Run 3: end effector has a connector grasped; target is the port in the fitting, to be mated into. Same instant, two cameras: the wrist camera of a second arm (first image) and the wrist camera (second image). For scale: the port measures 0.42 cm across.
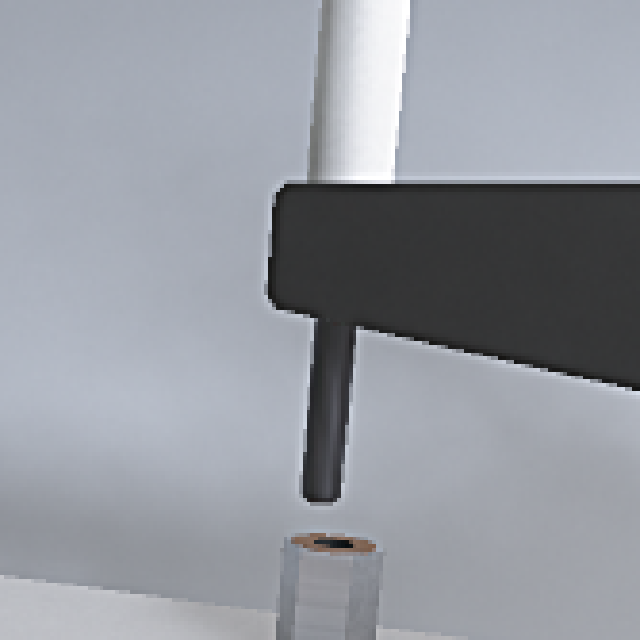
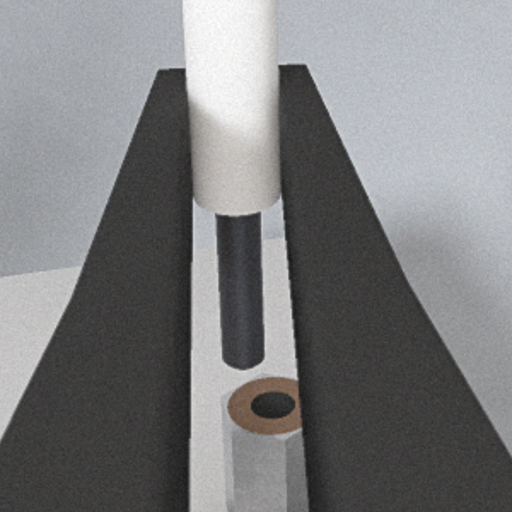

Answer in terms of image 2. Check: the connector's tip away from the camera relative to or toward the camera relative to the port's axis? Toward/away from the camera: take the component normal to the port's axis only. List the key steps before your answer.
Image 2: leading end at (243, 361), port at (272, 405)
Image 1: leading end at (319, 501), port at (334, 543)
Let g be the gap along the axis, d the offset away from image 2's camera, and s the offset to the right in image 2
s ≈ -2.6 mm
In image 2 it looks 4.1 mm out along the axis: 0.79 g + 0.62 d + 0.01 s = 4.1
In image 1 it looks -1.8 mm across the axis (right is positive): -0.95 d + 0.32 s = -1.8
Solving: g = 4.4 mm, d = 1.0 mm
So: Away
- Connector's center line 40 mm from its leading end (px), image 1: (361, 49)
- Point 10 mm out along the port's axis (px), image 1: (343, 443)
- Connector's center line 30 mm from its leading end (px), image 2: (232, 68)
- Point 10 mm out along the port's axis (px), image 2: (270, 316)
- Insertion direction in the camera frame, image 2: [0.00, 0.90, 0.44]
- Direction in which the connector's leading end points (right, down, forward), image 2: [0.00, 0.90, 0.44]
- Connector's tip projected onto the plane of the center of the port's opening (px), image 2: (245, 399)
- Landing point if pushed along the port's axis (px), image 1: (315, 546)
